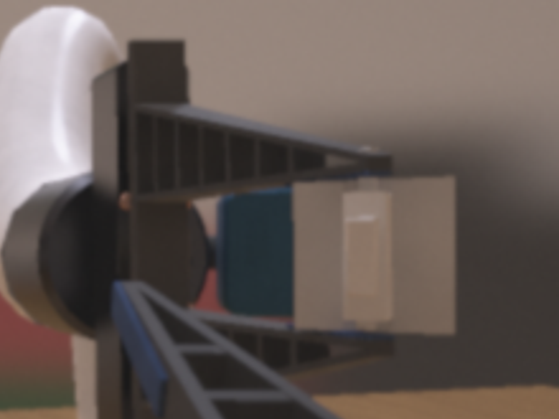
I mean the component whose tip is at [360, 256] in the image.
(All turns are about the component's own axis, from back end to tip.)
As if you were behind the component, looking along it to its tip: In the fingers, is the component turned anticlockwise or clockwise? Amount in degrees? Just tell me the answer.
anticlockwise, 1°
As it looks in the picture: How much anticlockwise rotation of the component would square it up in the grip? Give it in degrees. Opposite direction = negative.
1
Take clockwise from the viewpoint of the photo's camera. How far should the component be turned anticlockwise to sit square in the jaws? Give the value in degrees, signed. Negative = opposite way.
1
